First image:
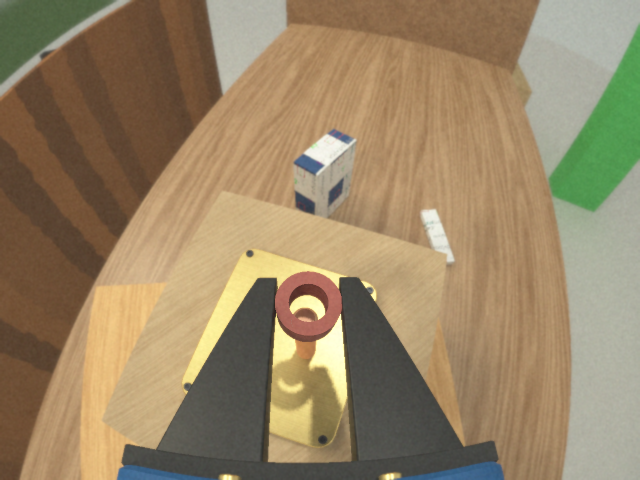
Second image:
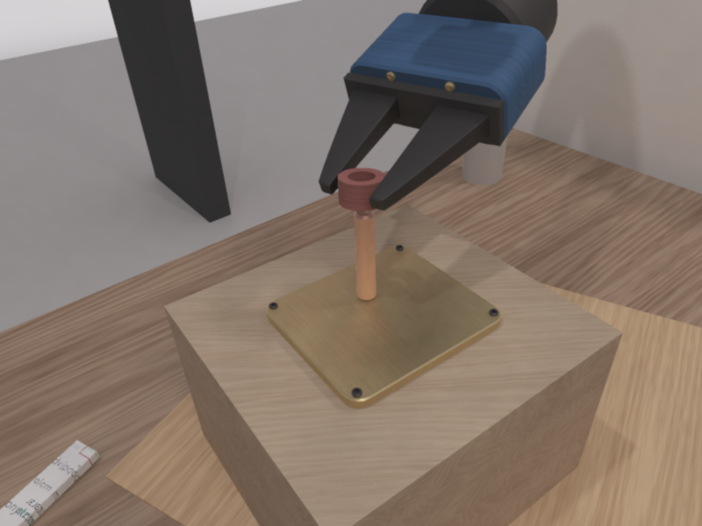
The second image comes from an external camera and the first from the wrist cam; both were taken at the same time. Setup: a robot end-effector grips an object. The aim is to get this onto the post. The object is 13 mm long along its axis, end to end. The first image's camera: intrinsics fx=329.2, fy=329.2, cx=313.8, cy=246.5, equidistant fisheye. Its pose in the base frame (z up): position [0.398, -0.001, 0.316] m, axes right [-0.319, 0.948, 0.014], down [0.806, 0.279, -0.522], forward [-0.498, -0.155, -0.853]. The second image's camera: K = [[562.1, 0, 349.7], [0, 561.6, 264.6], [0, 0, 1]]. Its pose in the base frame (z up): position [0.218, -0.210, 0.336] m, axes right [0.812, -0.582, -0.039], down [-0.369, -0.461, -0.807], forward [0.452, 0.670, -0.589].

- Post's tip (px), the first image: (304, 318)
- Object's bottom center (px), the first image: (307, 312)
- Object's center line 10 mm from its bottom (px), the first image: (308, 305)
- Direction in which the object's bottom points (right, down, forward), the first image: [-0.06, 0.44, 0.90]
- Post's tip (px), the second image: (364, 211)
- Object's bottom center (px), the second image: (361, 201)
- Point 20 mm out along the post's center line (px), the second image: (363, 175)
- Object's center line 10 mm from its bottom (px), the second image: (361, 182)
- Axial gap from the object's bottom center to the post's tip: 5.7 mm
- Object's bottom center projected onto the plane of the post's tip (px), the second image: (362, 211)
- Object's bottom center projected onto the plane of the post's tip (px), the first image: (307, 317)
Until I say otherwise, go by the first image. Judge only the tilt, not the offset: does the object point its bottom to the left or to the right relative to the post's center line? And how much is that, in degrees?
Left, 3°
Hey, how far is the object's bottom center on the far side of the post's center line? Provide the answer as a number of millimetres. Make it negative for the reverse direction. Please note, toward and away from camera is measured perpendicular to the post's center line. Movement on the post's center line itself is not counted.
+0.4
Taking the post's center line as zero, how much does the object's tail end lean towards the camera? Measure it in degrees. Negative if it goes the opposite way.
+5
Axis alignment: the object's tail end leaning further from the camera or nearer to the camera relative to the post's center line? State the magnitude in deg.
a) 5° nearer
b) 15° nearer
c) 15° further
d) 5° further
a
